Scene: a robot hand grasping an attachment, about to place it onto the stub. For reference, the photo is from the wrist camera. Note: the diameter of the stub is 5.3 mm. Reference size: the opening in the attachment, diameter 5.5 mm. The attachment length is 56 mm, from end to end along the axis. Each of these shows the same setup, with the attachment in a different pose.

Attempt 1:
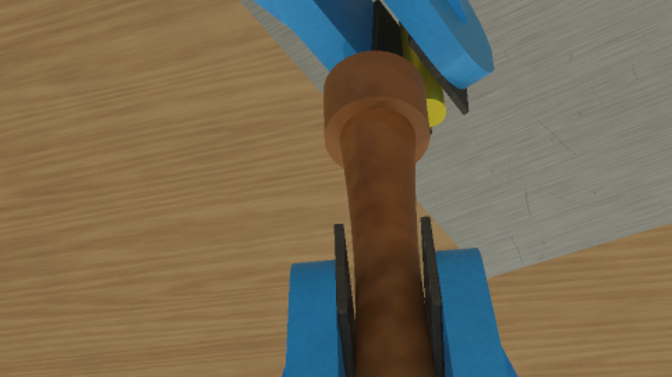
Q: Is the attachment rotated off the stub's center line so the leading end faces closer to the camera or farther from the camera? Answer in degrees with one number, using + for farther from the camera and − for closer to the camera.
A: 0

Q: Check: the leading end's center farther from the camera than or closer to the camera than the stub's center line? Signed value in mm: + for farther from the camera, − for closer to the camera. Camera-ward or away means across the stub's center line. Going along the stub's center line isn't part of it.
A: -7

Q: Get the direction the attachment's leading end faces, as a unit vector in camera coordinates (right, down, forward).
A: [-0.07, -0.79, 0.61]

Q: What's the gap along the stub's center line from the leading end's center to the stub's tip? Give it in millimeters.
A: 2 mm

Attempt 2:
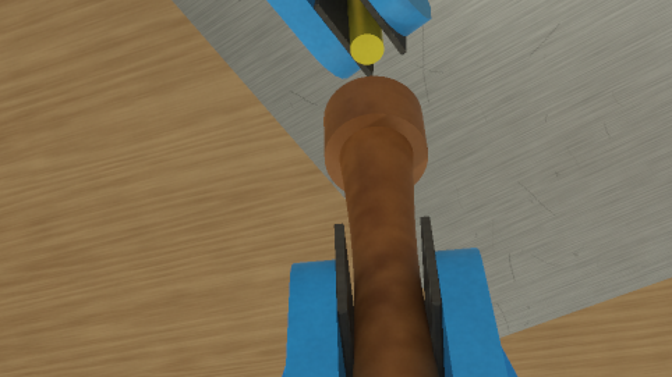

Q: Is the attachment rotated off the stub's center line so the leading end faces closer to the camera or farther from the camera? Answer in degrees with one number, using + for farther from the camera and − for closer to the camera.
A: 0

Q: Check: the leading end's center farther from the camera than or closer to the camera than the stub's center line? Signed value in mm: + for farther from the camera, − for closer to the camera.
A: 0

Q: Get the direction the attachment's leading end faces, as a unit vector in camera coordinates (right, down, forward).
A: [-0.07, -0.70, 0.71]

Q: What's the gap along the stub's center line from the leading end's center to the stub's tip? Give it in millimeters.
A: 20 mm

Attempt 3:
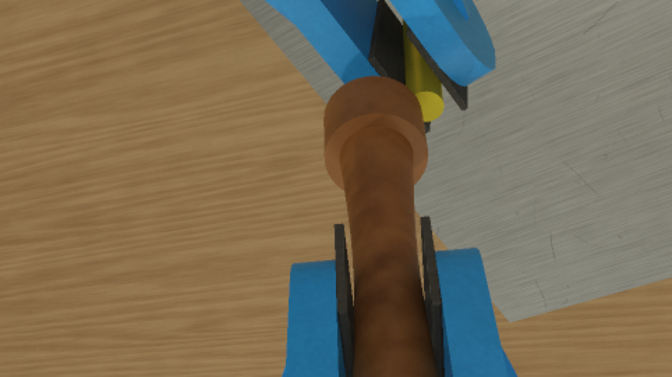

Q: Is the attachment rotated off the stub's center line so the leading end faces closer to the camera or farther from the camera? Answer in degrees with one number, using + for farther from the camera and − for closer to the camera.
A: 4

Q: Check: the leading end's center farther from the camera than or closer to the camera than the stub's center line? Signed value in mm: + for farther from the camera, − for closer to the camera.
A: 1

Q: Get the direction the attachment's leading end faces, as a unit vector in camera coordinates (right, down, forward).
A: [-0.07, -0.70, 0.71]

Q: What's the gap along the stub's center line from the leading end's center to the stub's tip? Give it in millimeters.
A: 1 mm

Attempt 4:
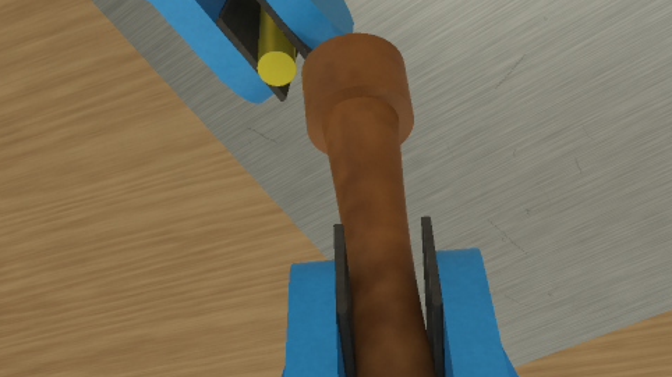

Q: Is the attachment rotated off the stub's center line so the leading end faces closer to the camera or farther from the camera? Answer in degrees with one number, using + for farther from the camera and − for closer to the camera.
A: -16

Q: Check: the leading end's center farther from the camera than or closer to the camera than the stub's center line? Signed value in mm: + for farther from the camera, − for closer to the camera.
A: -1

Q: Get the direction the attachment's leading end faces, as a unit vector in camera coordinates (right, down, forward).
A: [-0.13, -0.85, 0.52]

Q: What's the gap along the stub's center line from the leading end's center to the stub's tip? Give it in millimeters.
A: 4 mm

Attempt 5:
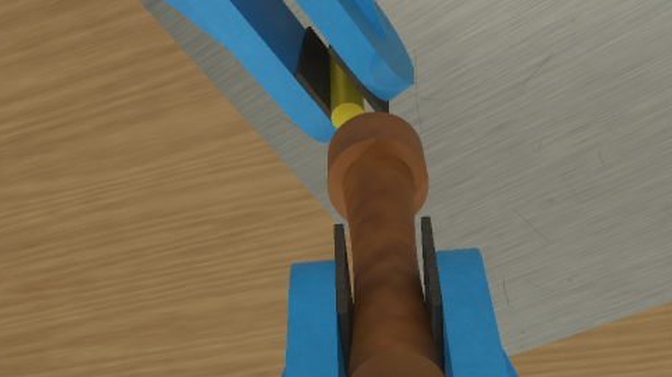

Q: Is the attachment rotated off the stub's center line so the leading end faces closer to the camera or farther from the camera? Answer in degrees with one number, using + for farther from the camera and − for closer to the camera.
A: 10

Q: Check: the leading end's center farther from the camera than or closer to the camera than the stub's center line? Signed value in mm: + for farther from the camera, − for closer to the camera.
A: 0

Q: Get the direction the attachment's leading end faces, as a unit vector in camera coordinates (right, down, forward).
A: [-0.06, -0.56, 0.83]

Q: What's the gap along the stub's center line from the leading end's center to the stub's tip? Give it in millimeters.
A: 11 mm

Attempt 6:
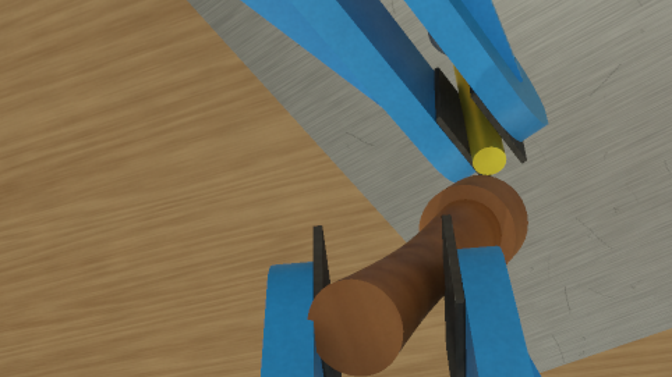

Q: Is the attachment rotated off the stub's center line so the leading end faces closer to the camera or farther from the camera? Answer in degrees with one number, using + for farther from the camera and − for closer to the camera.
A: 32

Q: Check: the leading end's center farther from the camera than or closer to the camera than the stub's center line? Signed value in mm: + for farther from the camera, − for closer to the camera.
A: 2

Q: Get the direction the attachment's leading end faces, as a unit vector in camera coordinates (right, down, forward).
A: [0.29, -0.28, 0.91]

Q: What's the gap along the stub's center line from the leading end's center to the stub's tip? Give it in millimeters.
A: 11 mm

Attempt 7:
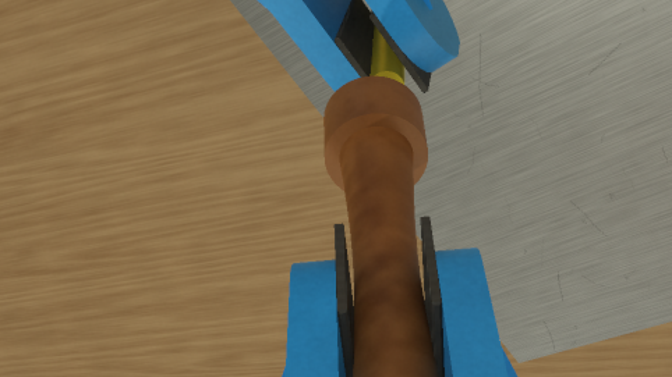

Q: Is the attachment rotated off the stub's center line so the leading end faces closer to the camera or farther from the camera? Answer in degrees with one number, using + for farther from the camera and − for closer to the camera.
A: 1

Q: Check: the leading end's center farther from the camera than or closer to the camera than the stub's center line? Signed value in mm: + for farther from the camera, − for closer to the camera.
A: -1

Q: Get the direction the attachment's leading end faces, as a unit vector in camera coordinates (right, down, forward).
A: [-0.07, -0.70, 0.71]

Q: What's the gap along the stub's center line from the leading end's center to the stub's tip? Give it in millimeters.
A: 11 mm

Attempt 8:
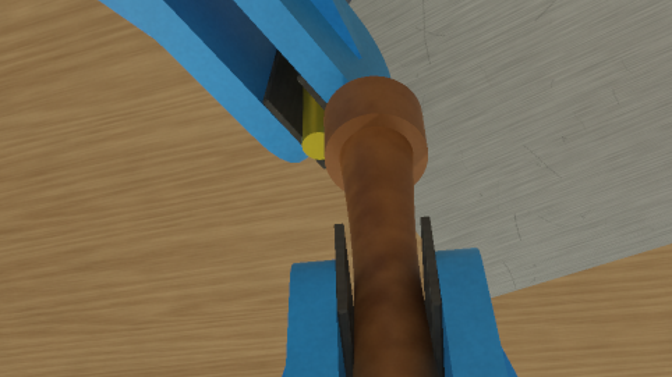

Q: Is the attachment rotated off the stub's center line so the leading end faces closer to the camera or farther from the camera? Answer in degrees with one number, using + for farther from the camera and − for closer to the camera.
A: 7

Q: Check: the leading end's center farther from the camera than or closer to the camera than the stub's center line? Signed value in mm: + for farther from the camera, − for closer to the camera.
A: -7

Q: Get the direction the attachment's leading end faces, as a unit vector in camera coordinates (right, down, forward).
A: [-0.07, -0.70, 0.71]

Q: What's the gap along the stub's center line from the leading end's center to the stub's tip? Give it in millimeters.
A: 2 mm
